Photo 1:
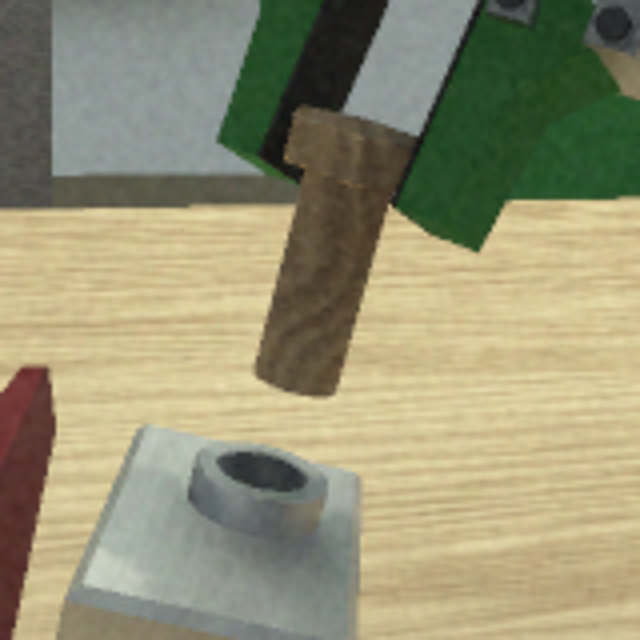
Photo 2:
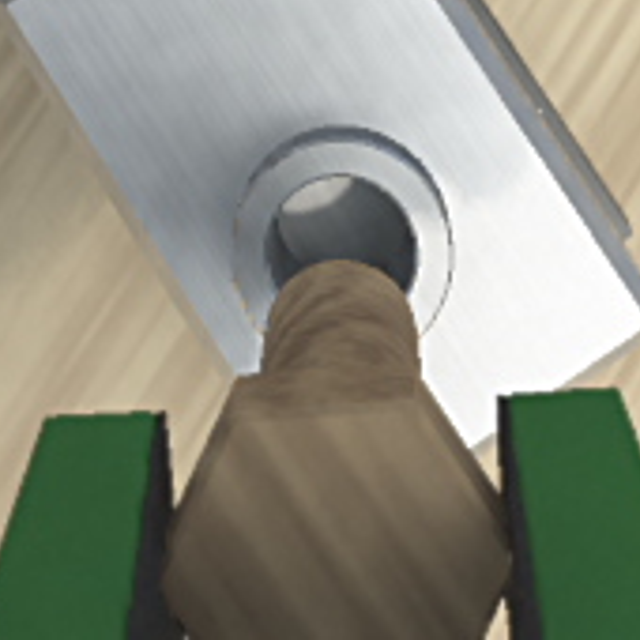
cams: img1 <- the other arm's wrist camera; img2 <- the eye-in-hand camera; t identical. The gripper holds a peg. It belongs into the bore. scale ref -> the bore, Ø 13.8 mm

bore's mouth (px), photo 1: (262, 469)
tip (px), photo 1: (294, 381)
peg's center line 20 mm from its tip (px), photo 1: (328, 255)
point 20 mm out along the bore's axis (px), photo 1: (291, 348)
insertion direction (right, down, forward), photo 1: [-0.23, 0.91, 0.34]
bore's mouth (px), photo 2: (341, 254)
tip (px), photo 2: (341, 339)
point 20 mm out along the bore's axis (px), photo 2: (338, 319)
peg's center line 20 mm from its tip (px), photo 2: (338, 440)
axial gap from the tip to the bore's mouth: 14.2 mm
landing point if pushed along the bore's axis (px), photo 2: (343, 291)
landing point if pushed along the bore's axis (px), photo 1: (274, 465)
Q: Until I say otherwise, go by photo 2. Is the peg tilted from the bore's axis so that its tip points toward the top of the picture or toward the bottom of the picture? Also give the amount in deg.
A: up, 3 degrees
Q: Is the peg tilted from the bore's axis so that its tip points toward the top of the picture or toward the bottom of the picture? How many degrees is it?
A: up, 3 degrees
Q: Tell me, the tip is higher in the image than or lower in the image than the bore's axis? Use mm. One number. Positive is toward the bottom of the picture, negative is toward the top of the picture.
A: 3.3
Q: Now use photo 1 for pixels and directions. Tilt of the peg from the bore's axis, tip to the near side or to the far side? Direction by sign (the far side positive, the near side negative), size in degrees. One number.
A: -3
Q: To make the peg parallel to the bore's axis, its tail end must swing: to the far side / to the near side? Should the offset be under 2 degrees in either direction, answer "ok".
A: near side
